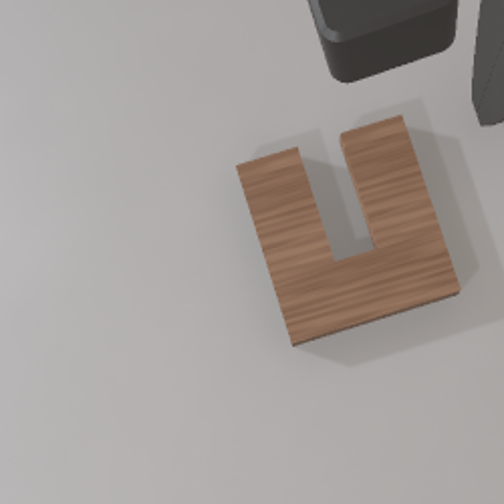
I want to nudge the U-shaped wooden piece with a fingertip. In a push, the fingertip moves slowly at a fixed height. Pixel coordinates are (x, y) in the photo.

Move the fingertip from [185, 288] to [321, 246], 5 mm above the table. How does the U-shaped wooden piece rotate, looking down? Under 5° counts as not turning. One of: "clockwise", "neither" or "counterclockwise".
neither
